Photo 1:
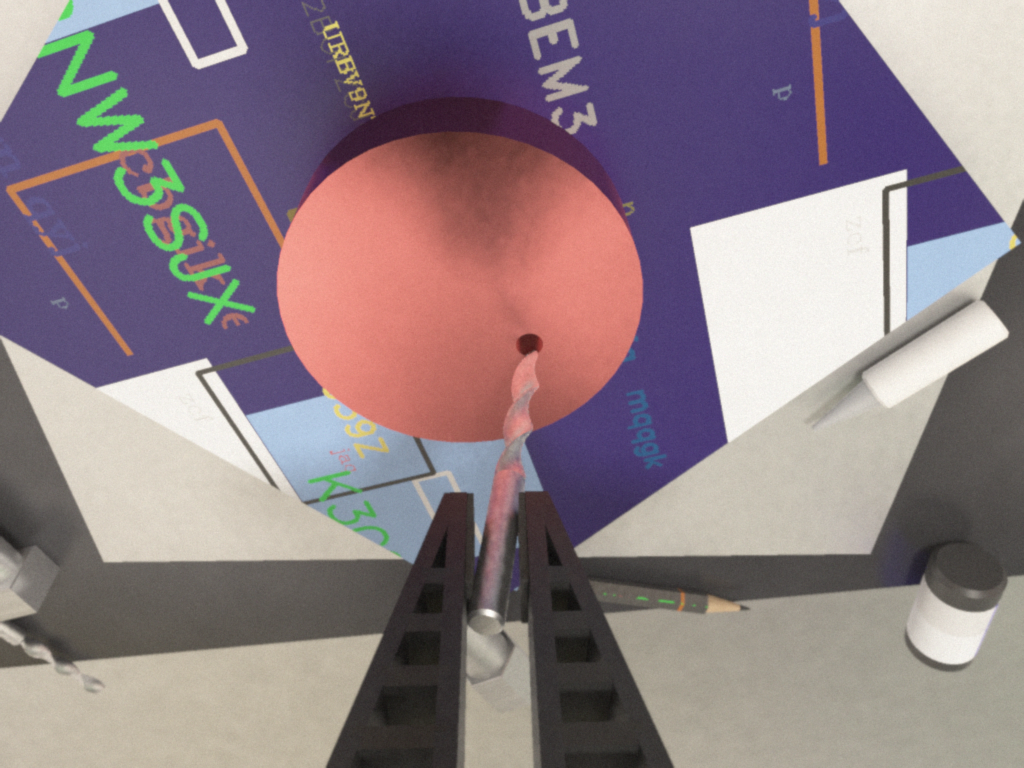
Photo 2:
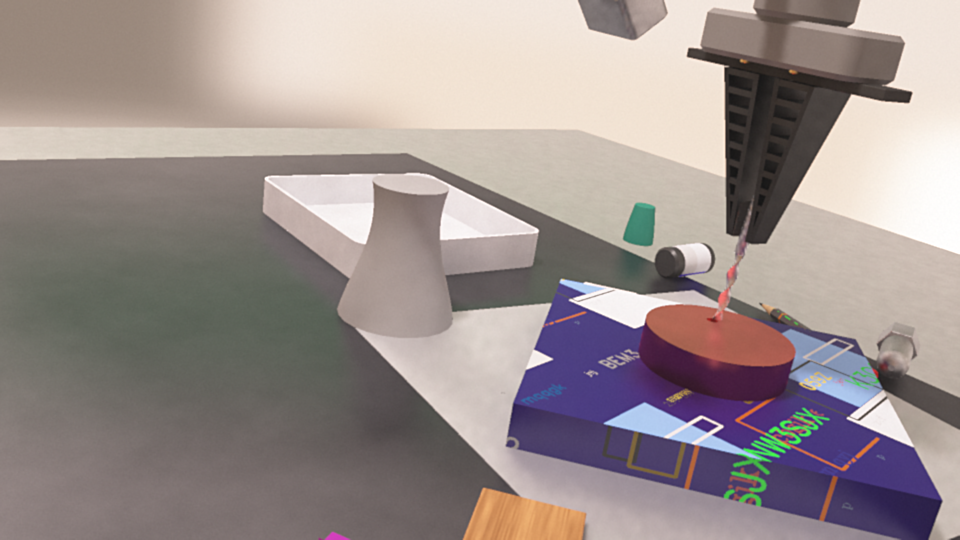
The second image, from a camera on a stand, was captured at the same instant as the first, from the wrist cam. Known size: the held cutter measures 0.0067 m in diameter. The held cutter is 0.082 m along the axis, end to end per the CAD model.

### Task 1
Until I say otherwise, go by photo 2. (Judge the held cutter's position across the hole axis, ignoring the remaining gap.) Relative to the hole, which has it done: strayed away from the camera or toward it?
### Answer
away

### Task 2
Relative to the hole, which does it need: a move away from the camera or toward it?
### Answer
toward

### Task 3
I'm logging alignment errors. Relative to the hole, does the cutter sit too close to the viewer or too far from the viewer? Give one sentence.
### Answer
It sits too far from the viewer.

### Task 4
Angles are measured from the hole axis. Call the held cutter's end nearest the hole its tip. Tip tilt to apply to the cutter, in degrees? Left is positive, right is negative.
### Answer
-4°

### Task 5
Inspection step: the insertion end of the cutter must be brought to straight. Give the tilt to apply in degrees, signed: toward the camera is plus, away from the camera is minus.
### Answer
7°

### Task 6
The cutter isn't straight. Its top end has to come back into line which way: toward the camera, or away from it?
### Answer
away

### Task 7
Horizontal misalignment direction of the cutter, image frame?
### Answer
right
